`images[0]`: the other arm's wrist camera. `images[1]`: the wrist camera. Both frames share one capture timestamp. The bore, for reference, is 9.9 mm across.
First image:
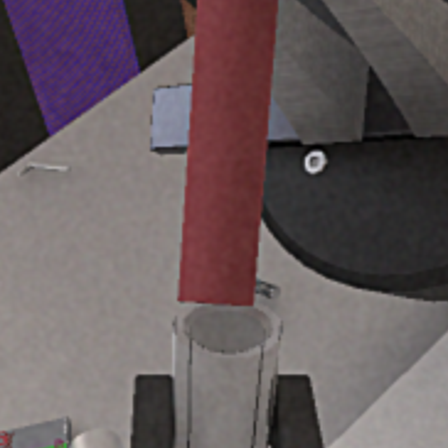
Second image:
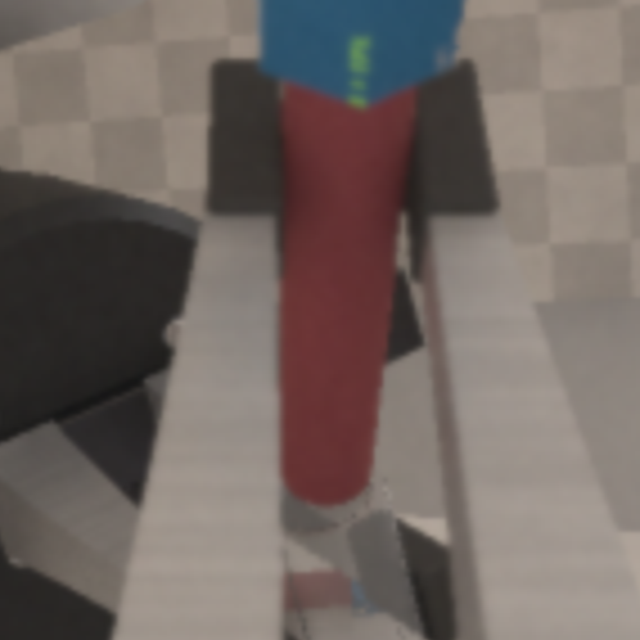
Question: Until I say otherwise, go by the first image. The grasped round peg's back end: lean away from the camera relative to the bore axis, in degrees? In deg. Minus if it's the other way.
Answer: 33
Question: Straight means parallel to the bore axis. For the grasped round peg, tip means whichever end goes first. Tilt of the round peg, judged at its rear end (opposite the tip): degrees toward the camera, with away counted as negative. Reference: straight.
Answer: -33°
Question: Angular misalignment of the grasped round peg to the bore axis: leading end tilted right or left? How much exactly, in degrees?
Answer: Left, 1°
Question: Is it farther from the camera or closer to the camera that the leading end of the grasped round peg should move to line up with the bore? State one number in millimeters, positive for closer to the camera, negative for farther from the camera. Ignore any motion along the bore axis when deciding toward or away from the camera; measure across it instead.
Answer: 0.0
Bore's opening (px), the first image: [227, 325]
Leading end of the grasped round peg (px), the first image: [215, 303]
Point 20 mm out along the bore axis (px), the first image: [236, 176]
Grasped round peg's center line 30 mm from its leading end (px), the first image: [233, 53]
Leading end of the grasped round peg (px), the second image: [324, 463]
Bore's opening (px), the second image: [317, 497]
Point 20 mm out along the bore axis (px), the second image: [270, 318]
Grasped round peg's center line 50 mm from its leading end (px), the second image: [348, 106]
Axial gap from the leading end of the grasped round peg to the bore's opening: 3.2 mm
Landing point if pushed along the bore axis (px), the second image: [331, 491]
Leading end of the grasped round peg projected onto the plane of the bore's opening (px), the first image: [214, 324]
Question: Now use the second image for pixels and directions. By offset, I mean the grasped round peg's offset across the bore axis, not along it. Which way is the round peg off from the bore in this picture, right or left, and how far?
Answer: Right, 1.6 mm
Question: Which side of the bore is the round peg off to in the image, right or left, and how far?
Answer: Right, 1.6 mm
